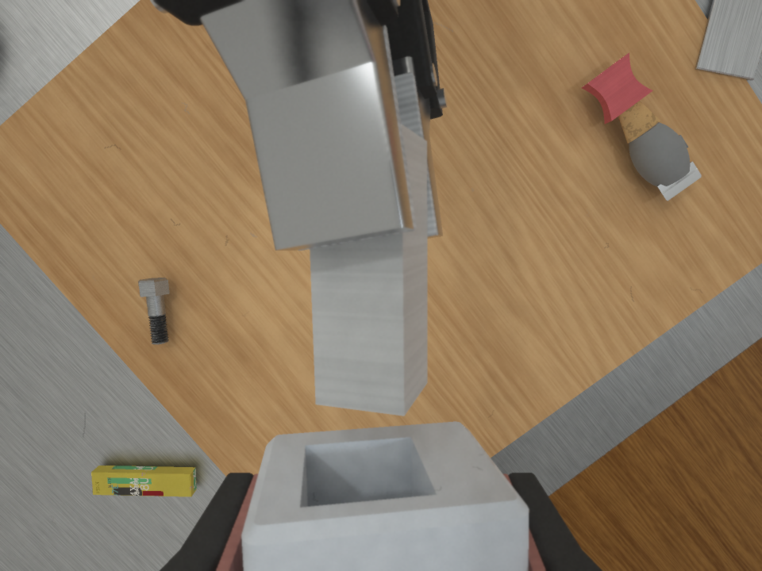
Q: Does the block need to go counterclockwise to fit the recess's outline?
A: Yes

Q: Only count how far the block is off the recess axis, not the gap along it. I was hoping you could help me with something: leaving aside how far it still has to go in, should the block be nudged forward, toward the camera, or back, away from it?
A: forward

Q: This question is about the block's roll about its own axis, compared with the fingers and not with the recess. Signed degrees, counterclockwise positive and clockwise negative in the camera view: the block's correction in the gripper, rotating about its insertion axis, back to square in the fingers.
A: 3°

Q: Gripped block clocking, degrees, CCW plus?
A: -3°

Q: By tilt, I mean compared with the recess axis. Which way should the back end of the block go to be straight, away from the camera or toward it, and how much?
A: Away from the camera, 2 degrees.

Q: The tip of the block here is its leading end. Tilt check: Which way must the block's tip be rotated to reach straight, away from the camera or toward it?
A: The tip must be rotated 2° toward the camera.

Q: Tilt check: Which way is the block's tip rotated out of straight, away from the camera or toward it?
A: The tip is rotated 2° away from the camera.

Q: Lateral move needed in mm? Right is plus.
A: -2.5 mm
